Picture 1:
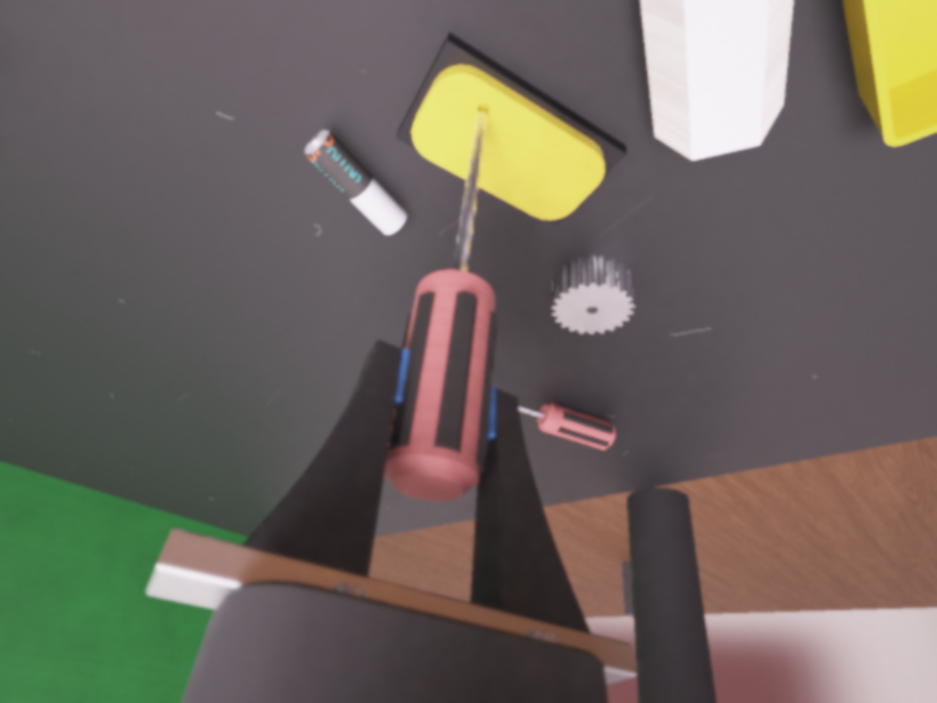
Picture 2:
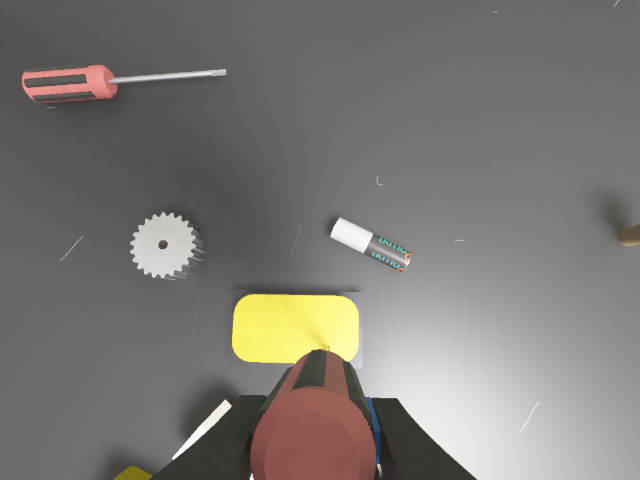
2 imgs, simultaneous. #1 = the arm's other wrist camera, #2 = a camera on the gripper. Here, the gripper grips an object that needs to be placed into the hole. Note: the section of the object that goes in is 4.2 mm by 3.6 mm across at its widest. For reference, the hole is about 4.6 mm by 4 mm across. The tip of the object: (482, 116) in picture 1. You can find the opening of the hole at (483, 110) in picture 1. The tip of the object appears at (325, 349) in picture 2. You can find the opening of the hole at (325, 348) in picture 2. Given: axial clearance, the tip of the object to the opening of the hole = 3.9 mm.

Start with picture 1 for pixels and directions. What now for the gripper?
It's lined up and straight, so slide it straight in.

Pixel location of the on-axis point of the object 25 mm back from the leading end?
(475, 159)

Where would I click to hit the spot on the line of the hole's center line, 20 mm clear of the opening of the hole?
(478, 143)

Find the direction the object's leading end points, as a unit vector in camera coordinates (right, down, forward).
[0.10, -0.82, 0.56]

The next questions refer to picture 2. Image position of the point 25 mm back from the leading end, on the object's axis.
(325, 355)

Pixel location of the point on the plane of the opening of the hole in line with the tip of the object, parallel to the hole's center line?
(325, 348)

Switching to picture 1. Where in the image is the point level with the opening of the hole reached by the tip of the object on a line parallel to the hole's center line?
(483, 110)

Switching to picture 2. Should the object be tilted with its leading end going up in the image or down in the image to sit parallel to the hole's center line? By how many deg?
0°
